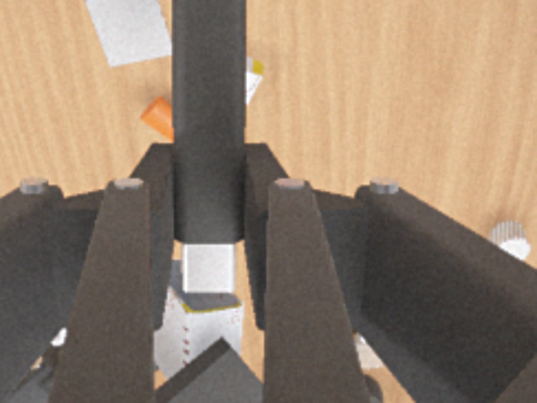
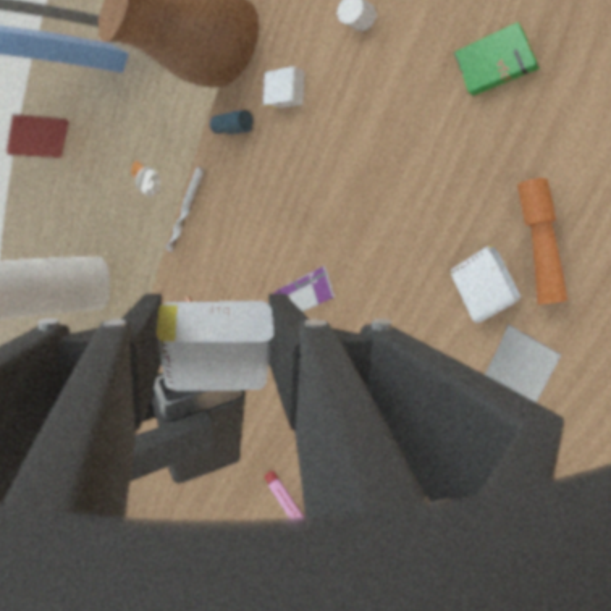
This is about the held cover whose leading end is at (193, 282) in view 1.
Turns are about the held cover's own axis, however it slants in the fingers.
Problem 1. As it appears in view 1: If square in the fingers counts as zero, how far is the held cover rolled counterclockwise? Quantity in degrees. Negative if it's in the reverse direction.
0
